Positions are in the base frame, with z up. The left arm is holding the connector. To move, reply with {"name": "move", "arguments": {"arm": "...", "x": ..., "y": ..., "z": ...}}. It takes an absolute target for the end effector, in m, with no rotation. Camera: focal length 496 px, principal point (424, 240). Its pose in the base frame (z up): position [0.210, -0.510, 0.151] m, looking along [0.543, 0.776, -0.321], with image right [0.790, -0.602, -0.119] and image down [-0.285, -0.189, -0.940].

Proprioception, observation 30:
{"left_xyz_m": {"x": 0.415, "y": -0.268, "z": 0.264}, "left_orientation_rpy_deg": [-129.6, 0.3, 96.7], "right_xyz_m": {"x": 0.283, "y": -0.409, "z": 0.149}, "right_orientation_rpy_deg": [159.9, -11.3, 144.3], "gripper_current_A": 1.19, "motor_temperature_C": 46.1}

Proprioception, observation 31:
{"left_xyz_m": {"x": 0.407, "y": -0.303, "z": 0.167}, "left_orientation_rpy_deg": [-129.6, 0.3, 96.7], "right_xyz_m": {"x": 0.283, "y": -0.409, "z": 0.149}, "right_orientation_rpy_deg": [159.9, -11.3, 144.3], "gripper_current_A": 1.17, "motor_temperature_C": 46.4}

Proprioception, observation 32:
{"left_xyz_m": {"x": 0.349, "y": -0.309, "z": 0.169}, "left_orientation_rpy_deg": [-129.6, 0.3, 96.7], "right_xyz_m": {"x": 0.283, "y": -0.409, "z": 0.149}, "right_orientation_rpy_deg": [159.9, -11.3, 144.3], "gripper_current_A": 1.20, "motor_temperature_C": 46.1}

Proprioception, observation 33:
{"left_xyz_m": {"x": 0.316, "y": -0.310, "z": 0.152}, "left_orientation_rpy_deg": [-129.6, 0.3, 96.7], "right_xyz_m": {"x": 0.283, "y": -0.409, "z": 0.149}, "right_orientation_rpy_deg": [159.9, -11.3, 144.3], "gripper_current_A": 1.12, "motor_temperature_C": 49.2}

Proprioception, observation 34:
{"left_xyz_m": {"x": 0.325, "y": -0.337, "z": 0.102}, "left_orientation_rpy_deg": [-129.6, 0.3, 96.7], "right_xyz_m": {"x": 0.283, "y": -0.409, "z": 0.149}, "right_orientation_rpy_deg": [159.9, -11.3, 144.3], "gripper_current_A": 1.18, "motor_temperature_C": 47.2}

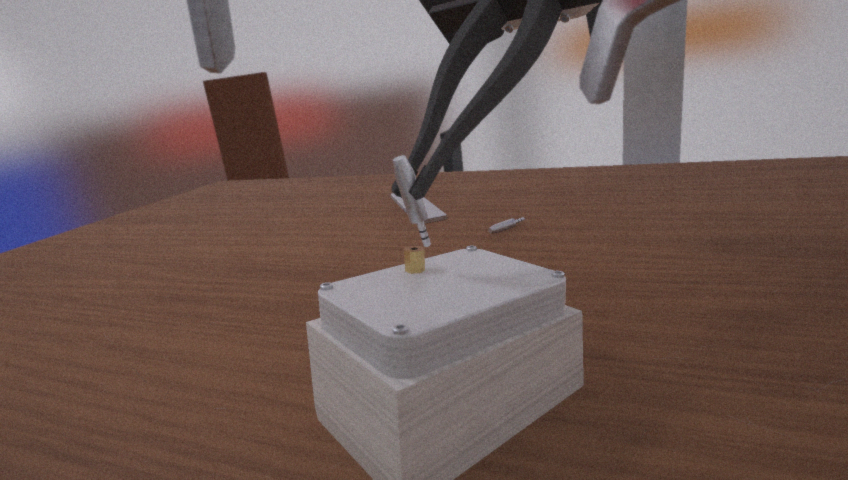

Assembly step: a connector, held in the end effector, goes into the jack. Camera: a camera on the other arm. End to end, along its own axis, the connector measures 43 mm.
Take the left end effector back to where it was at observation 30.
{"name": "move", "arguments": {"arm": "left", "x": 0.415, "y": -0.268, "z": 0.264}}
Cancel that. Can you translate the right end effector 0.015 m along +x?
{"name": "move", "arguments": {"arm": "right", "x": 0.298, "y": -0.409, "z": 0.149}}
